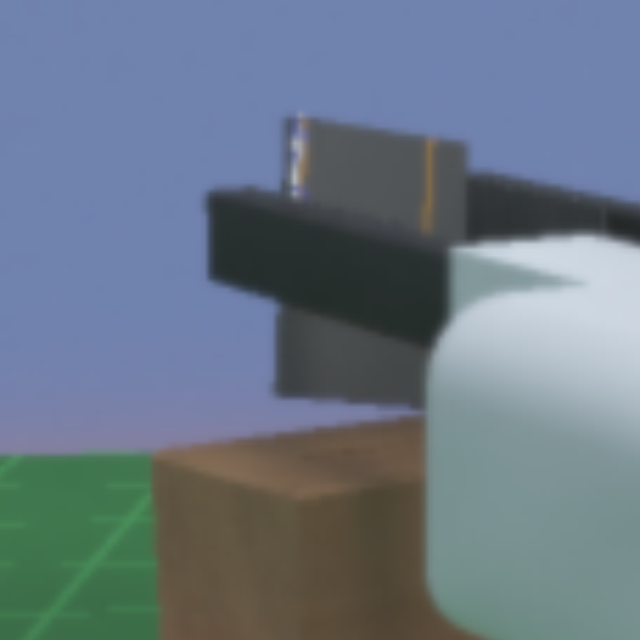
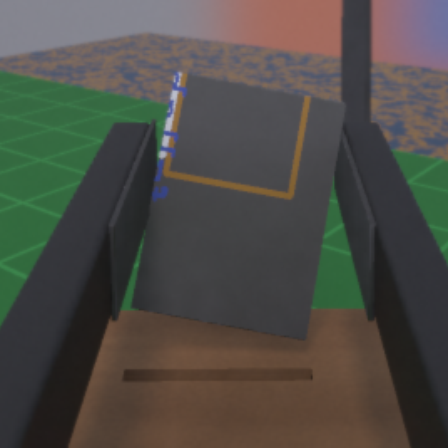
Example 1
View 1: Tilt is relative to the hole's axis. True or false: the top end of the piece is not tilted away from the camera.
False

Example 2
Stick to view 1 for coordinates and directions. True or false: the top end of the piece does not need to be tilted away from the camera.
True

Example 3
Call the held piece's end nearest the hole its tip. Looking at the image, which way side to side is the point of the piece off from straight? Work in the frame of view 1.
Left

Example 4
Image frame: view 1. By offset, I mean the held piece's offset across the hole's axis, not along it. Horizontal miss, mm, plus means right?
-2.7 mm

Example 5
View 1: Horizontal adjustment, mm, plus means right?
2.7 mm

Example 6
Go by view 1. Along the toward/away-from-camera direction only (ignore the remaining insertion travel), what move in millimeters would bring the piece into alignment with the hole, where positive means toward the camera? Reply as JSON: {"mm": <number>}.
{"mm": 4.2}

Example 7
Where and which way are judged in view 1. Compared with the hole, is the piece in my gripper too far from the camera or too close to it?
It's too far from the camera.

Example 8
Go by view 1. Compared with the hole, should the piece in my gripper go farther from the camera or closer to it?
It should go closer to the camera.
